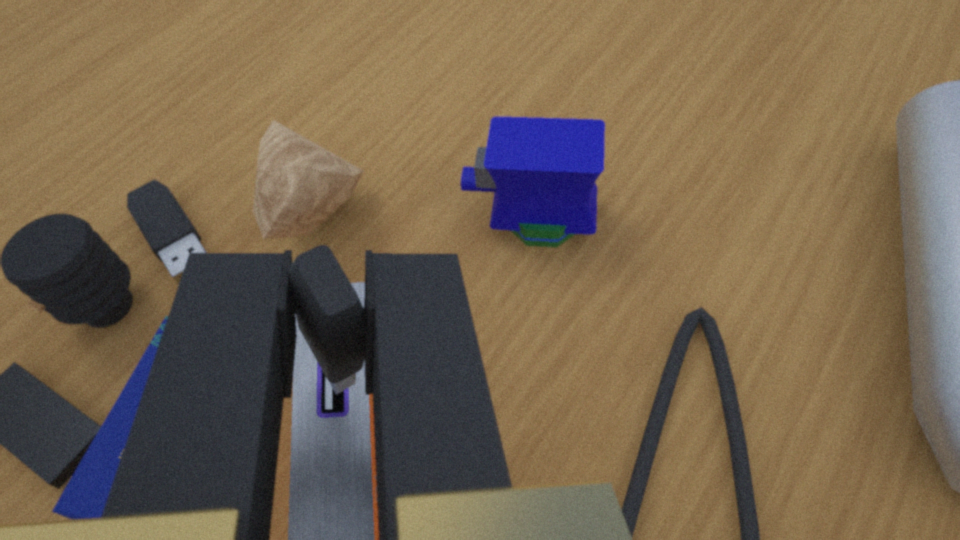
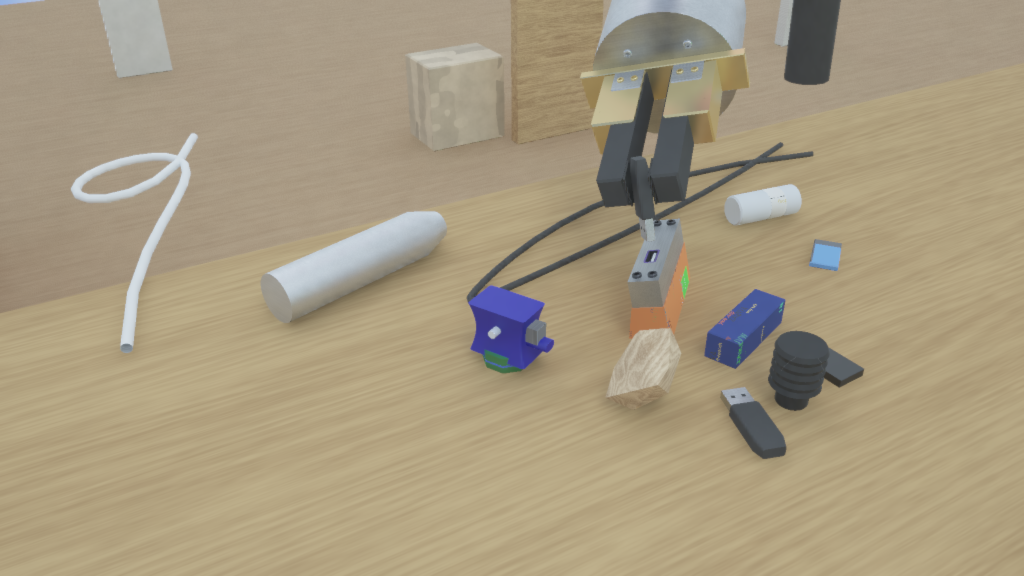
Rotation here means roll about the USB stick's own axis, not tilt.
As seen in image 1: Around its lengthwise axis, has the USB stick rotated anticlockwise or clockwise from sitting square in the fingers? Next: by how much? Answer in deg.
Anticlockwise, 28°

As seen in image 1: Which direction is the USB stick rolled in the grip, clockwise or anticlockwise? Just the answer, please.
Anticlockwise

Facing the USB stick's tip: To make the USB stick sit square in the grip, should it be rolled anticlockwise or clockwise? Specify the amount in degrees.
Anticlockwise, 28°

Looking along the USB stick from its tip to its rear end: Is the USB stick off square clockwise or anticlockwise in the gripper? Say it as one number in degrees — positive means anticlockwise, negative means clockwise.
-28
